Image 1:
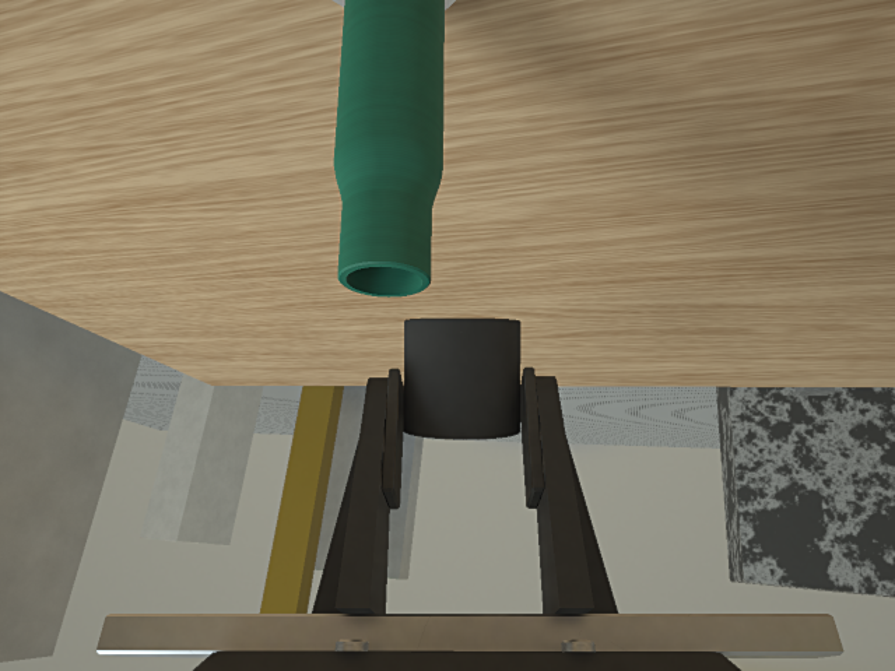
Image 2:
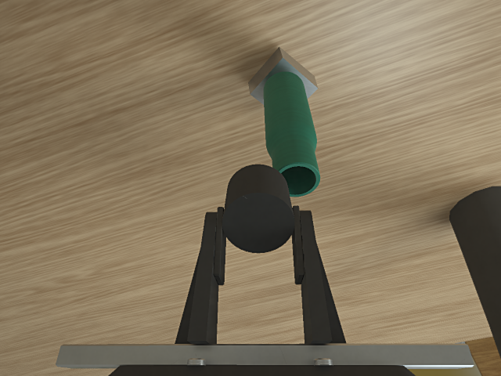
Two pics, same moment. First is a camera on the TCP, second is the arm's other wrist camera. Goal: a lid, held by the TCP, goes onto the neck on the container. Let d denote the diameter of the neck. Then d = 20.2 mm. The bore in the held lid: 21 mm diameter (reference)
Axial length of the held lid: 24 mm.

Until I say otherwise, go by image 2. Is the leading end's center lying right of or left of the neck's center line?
Left

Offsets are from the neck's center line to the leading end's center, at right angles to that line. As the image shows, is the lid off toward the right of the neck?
No

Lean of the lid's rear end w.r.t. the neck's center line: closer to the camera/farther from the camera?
Closer

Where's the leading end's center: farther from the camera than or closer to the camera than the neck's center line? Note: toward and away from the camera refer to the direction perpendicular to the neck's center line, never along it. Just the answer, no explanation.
Closer

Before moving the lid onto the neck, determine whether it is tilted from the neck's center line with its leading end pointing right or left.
Left

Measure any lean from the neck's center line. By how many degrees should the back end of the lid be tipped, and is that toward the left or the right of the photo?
2°, toward the left.
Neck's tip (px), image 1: (384, 281)
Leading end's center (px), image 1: (462, 320)
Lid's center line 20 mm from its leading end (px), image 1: (461, 413)
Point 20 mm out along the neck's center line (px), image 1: (381, 371)
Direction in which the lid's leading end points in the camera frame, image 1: [0.01, -1.00, 0.02]
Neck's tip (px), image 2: (296, 181)
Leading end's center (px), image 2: (257, 191)
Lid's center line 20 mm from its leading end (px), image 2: (258, 218)
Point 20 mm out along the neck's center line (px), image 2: (301, 215)
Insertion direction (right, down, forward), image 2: [0.01, -0.68, 0.73]
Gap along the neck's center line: 8 mm
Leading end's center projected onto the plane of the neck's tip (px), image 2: (257, 178)
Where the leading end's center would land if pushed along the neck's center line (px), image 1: (462, 284)
